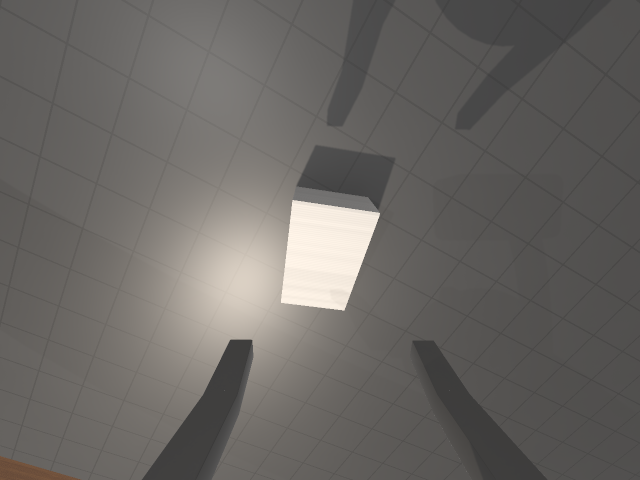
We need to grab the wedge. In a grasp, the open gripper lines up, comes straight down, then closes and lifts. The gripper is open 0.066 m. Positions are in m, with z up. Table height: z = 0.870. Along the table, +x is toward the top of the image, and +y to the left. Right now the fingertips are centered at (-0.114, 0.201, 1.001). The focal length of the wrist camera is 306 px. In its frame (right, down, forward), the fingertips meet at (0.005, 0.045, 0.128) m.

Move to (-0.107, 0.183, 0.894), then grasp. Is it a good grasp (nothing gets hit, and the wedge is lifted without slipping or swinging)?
No.

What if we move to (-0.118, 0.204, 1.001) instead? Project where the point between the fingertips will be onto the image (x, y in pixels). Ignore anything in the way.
(326, 355)

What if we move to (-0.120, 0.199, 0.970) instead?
(333, 317)

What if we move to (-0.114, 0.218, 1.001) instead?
(293, 349)

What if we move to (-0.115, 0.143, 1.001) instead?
(472, 348)

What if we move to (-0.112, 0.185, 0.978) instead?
(363, 312)

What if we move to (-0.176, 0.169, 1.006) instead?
(399, 461)

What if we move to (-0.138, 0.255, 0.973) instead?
(226, 351)
